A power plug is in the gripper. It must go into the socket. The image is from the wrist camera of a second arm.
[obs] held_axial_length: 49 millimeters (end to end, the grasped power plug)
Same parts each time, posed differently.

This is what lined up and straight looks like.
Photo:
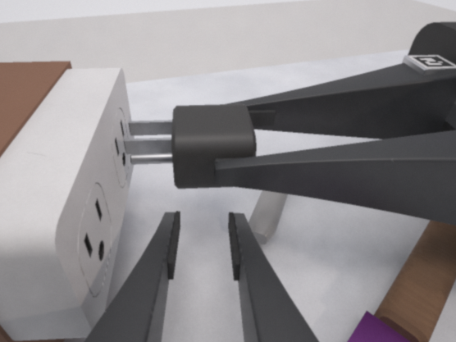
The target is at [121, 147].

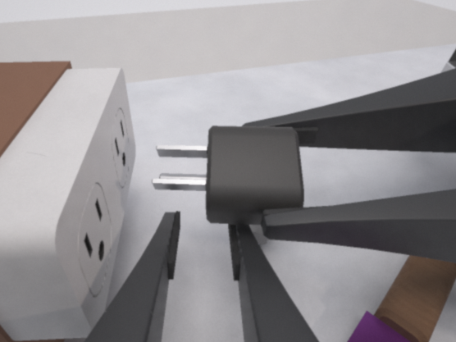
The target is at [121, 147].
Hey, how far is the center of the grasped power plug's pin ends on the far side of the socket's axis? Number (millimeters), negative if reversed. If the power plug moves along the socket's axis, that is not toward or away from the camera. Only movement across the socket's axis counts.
-13.5

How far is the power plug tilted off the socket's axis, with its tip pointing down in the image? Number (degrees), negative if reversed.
-3

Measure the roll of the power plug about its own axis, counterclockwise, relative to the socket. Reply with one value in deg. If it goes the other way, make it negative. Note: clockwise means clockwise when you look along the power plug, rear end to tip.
25
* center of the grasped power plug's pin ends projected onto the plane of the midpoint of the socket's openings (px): [114, 174]

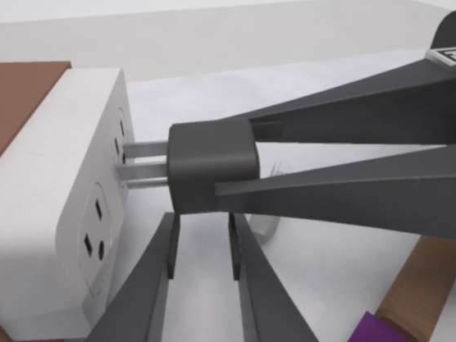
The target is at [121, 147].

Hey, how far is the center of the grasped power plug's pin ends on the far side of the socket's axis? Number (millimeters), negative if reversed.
-8.4

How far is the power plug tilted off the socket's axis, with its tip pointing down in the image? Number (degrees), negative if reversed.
3

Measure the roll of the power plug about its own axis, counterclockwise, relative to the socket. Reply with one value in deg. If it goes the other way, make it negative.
0
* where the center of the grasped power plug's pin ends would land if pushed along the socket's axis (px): [117, 172]

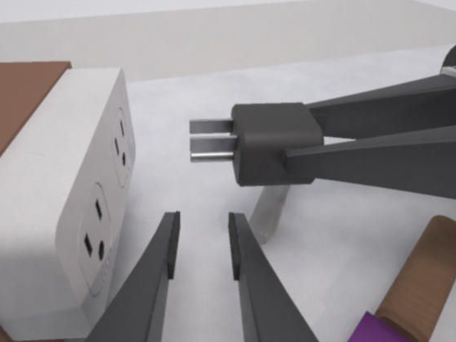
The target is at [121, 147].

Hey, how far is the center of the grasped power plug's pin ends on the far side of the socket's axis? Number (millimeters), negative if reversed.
0.0

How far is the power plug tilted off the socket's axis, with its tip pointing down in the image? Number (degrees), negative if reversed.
0

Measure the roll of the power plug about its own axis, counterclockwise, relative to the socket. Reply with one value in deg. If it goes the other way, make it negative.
0
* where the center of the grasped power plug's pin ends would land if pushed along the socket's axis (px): [121, 147]

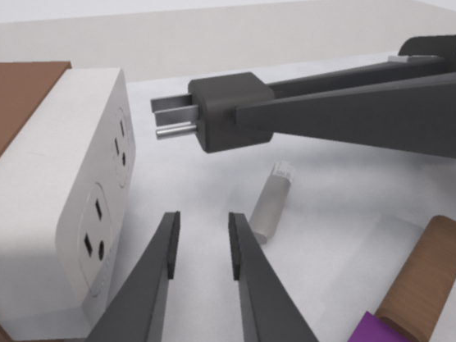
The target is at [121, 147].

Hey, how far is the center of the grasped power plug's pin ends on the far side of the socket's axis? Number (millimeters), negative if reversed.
6.4

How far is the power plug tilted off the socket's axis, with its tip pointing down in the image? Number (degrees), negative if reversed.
8

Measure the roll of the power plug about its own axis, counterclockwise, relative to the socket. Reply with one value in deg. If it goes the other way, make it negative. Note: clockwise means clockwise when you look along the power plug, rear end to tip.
-3
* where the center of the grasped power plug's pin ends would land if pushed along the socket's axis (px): [124, 124]

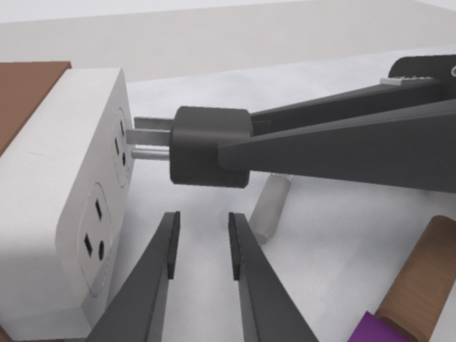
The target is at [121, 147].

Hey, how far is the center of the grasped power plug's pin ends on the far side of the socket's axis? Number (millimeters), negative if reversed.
3.9

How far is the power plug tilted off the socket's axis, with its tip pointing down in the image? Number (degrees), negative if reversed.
-5

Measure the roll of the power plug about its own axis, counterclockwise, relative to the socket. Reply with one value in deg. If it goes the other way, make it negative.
-9
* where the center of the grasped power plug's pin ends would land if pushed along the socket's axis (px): [123, 141]
